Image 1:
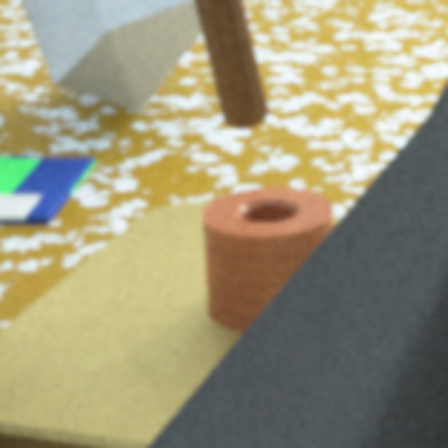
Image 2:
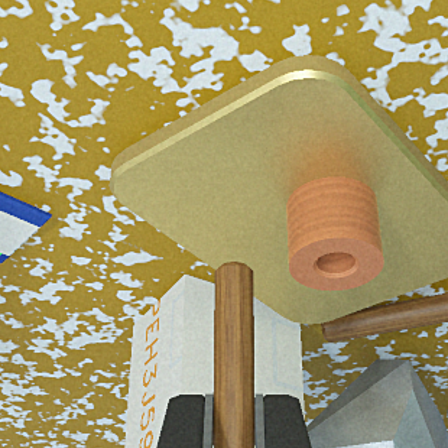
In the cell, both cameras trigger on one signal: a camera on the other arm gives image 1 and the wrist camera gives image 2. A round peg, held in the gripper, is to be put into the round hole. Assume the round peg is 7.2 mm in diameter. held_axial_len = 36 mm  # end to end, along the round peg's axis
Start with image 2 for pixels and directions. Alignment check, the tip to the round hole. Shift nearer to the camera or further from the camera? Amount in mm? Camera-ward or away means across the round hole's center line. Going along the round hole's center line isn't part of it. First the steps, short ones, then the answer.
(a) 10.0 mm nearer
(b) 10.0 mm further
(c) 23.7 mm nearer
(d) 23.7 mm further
Image 2: tip at (234, 266), round hole at (336, 265)
Image 1: tip at (248, 122), round hole at (268, 210)
Let g be the gap along the axis, d the offset away from image 2's camera, and s the offset to the right in image 2
s ≈ -19.3 mm
In image 2 it looks -1.2 mm out along the axis: 0.83 g + 0.55 d + 0.04 s = -1.2
In image 1 it looks -2.5 mm across the axis (right is positive): -0.83 d + 0.56 s = -2.5
Solving: g = 6.1 mm, d = -10.0 mm
So: b
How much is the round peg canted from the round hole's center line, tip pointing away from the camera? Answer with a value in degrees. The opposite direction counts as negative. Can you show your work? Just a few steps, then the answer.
If it were straight, the round peg would be seen about 56° from end-on
It's seen about 67° from end-on
Its tail end leans 67 - 56 = 11° further from the camera, so its tip points nearer to the camera
So: -11
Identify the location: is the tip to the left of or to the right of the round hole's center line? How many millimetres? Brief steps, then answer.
Tip at (234, 266), round hole at (336, 265)
Gap along the axis ≈ 6.1 mm
Pushed straight in, it lands at (234, 240)
Its miss has a component of 101.0 px to the left
Scale that way ≈ 5.22 px/mm
Offset = 101.0 / 5.22 = 19.3 mm
So: Left, 19.3 mm
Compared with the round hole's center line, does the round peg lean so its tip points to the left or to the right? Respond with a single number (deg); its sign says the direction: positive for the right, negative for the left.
1
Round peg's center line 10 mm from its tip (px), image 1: (234, 63)
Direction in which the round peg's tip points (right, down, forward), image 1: [0.15, 0.89, 0.42]
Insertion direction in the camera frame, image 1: [-0.01, 0.95, 0.31]
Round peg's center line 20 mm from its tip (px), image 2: (234, 372)
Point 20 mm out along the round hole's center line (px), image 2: (343, 355)
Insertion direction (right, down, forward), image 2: [0.00, -0.84, 0.54]
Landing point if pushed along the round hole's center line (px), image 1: (249, 159)
